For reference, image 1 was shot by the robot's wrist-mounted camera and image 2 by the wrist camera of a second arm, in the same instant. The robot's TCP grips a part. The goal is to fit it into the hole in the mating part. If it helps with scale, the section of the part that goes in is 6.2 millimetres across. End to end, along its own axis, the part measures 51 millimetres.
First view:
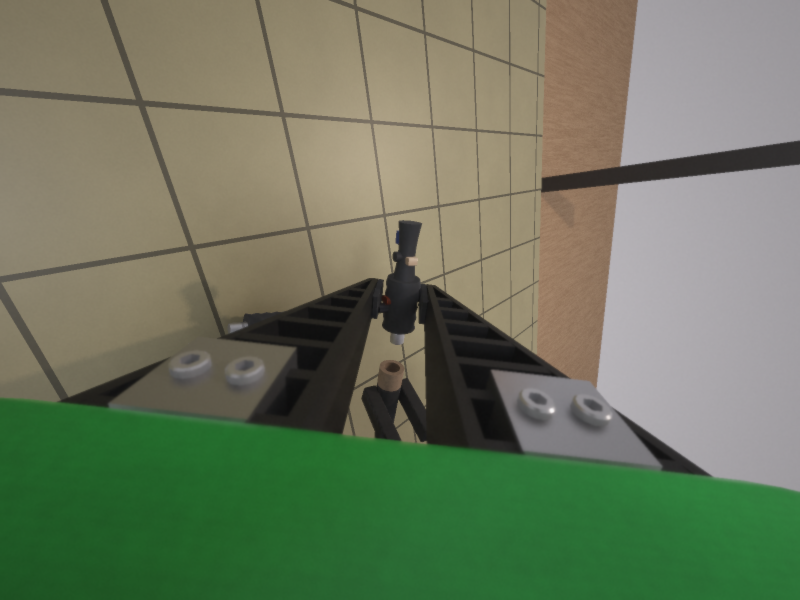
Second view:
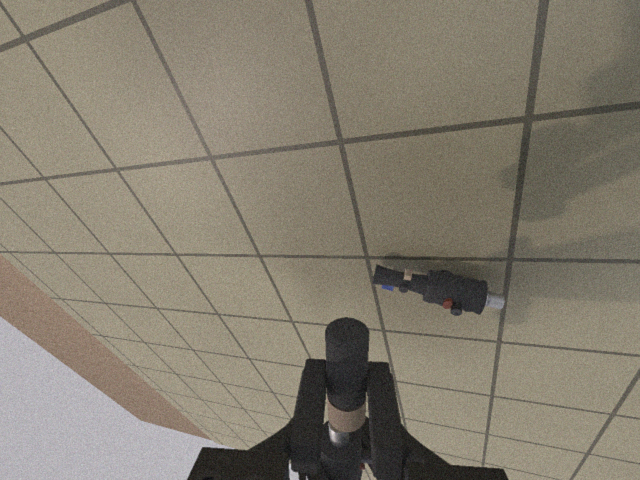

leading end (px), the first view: (396, 341)
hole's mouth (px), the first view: (392, 367)
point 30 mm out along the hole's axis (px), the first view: (402, 305)
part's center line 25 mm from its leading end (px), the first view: (402, 288)
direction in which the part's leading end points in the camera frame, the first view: [-0.10, 0.91, 0.39]
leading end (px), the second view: (338, 423)
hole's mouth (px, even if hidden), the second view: (346, 413)
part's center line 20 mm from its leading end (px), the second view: (341, 458)
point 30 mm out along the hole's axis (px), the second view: (346, 471)
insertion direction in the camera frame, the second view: [-0.04, -0.88, -0.47]
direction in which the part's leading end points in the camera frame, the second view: [-0.08, -0.87, -0.49]
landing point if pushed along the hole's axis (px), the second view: (338, 401)
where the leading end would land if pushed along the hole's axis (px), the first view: (393, 361)

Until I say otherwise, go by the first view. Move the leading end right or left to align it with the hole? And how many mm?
0 mm

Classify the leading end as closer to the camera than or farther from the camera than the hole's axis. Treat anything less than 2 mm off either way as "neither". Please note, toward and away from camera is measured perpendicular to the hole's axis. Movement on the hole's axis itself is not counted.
farther

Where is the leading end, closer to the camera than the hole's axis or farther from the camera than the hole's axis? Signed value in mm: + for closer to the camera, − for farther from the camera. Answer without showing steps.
-5

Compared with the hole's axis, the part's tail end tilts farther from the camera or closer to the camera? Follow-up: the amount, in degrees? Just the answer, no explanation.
0.1° farther

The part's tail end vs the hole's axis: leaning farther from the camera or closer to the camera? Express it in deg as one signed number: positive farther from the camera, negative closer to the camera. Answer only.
0.1

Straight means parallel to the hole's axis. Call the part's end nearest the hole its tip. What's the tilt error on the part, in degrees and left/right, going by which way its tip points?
2.9° right

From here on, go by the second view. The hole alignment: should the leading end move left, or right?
right
